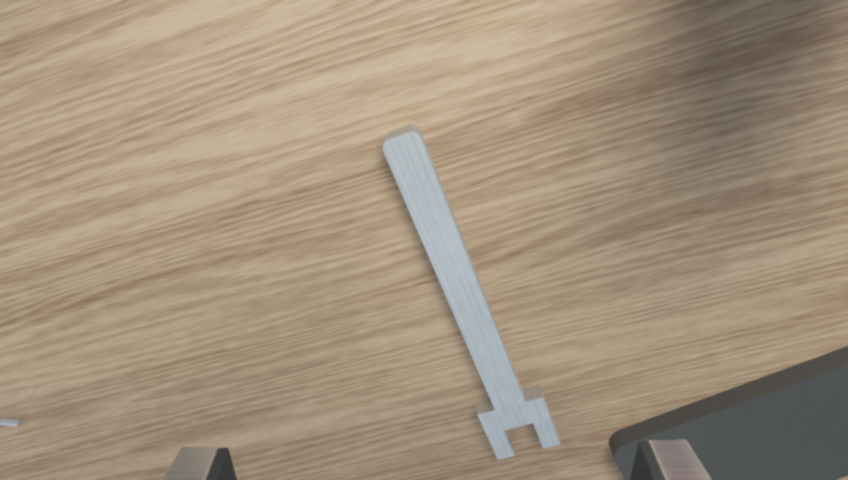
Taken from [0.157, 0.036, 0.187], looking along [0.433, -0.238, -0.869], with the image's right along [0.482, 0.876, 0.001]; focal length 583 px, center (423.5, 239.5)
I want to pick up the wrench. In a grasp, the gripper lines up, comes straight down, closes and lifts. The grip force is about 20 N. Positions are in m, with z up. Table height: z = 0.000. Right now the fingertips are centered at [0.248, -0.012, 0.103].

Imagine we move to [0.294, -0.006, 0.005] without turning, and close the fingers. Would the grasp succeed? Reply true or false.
true

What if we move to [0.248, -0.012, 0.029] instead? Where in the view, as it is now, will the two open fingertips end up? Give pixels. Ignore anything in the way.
[298, 278] and [561, 274]

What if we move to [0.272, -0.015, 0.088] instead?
[297, 477] and [630, 473]

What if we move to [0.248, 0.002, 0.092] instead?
[295, 408] and [674, 403]
